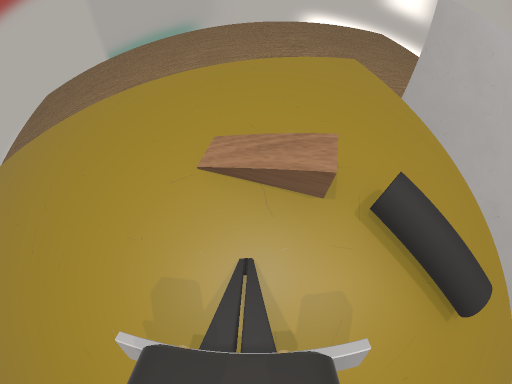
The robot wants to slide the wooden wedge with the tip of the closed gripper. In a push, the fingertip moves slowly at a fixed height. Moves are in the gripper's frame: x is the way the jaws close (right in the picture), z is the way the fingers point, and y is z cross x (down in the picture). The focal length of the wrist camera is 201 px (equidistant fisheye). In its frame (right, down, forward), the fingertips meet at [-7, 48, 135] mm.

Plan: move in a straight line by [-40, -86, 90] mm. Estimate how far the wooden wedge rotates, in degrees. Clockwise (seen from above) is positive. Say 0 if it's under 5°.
24

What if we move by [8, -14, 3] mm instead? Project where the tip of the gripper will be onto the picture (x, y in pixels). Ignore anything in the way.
[256, 240]

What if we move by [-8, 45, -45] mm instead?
[235, 348]

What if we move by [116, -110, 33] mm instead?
[383, 108]

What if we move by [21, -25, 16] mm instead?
[275, 218]
